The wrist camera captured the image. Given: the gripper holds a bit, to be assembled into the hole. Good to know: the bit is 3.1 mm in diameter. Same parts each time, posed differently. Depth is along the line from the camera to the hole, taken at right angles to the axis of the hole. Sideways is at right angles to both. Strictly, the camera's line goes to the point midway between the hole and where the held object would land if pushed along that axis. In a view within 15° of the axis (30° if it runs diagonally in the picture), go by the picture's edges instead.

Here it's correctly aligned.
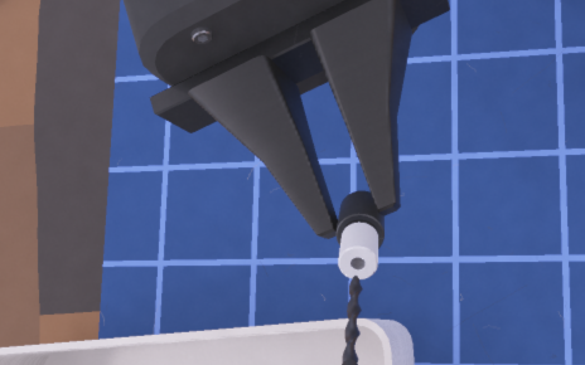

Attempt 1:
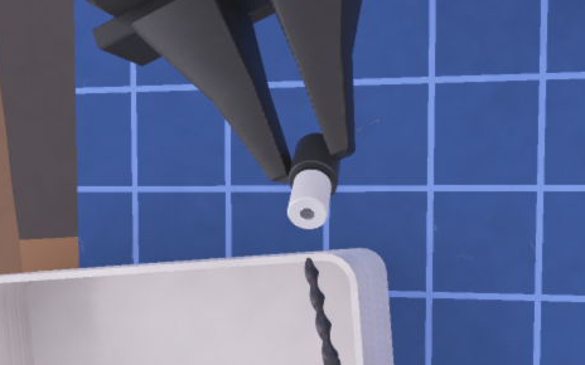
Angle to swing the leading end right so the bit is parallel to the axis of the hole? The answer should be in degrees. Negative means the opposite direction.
14

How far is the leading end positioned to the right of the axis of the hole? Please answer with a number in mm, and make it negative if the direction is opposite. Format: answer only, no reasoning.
2.2

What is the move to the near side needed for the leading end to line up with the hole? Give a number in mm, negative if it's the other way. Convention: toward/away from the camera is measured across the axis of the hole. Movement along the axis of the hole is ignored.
1.5
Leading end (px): (309, 262)
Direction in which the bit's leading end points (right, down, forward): [-0.26, -0.64, 0.73]
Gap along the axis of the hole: 14.7 mm

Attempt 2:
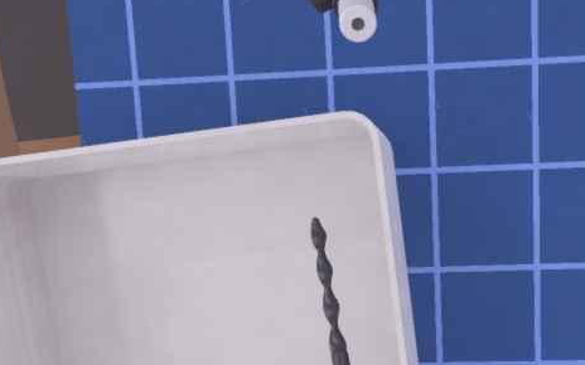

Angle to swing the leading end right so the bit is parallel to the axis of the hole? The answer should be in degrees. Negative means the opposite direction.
7

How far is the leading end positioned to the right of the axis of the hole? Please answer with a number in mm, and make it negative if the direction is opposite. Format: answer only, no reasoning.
-11.9

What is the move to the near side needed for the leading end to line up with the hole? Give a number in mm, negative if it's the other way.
15.7
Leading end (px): (316, 220)
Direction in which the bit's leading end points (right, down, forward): [-0.21, -0.87, 0.44]
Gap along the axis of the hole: 56.5 mm

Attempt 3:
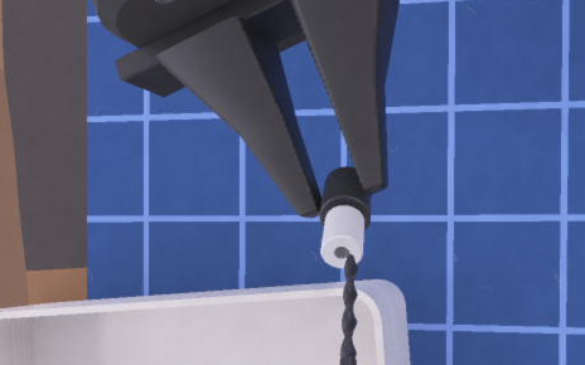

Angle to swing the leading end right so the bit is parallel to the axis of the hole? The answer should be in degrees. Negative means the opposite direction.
2

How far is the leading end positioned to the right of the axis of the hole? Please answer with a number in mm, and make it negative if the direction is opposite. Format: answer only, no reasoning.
2.3

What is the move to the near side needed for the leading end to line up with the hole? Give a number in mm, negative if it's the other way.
-0.6
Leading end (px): (351, 258)
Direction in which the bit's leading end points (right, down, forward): [-0.04, -0.66, 0.75]
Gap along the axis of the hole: 2.4 mm

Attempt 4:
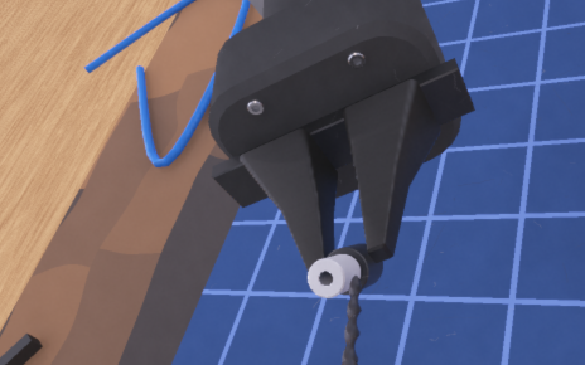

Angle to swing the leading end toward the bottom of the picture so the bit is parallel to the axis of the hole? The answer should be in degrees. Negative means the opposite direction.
29

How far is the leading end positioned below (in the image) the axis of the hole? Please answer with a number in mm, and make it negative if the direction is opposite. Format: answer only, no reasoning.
3.0

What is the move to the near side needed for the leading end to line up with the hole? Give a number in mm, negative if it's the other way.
-7.9
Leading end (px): (356, 280)
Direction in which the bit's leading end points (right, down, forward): [-0.02, -0.52, 0.85]
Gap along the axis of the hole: 2.9 mm

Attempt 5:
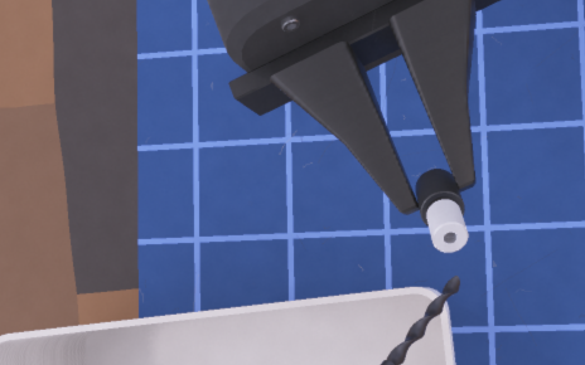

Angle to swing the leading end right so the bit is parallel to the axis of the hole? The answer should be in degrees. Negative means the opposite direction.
-34

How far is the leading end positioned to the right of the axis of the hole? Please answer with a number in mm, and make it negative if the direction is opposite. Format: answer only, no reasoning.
-1.1

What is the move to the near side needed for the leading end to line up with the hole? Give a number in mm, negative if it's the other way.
-5.6
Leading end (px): (457, 281)
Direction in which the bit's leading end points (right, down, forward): [0.51, -0.52, 0.69]
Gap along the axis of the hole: 24.7 mm
